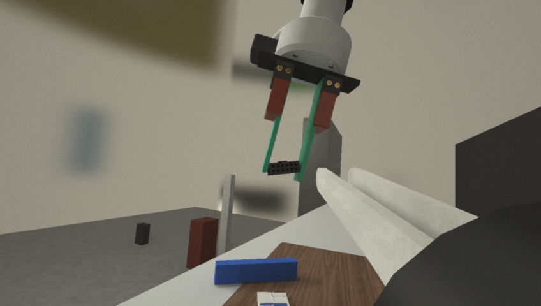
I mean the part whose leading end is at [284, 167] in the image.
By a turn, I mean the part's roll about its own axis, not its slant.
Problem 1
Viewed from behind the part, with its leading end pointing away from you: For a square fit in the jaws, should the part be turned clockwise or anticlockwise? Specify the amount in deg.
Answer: Anticlockwise, 20°
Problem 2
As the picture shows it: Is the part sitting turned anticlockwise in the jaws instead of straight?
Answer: Yes
